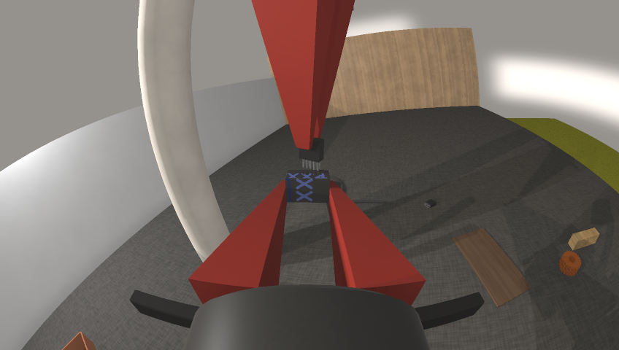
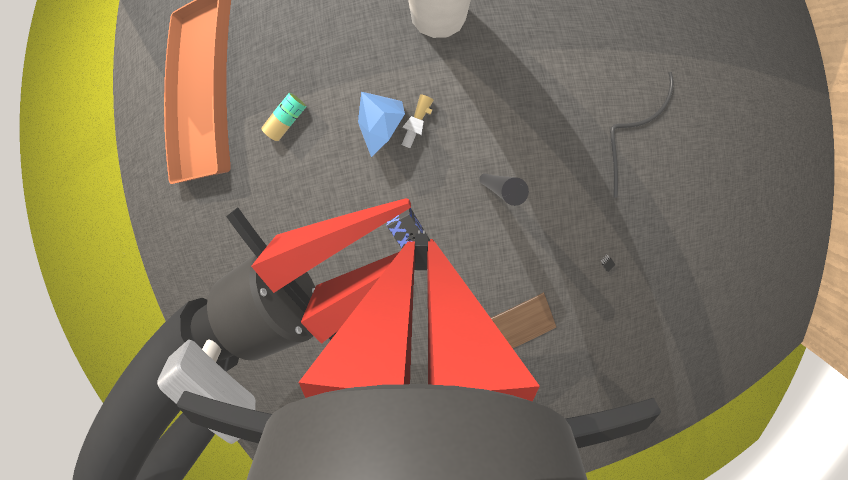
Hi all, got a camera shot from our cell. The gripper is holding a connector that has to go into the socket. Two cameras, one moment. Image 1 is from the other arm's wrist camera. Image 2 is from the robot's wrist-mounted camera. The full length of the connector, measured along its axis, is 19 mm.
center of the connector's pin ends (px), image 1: (311, 167)
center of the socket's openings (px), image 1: (312, 173)
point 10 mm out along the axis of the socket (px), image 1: (312, 157)
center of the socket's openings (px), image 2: (414, 243)
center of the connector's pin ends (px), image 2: (421, 239)
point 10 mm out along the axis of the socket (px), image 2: (415, 251)
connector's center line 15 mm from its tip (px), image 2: (421, 254)
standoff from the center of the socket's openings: 1.9 mm
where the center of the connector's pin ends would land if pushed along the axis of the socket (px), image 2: (421, 238)
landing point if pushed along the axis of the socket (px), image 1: (311, 170)

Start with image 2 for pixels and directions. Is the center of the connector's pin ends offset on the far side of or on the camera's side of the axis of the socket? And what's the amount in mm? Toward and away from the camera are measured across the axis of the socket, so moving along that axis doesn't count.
camera's side, 2.2 mm

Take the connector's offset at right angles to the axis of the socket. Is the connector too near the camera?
Yes

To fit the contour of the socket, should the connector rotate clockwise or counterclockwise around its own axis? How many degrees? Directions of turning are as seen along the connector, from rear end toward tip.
counterclockwise, 30°

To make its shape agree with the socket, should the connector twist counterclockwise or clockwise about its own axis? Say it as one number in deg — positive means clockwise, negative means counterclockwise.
-30

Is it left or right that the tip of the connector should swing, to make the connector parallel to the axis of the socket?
left

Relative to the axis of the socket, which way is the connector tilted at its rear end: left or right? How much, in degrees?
left, 5°
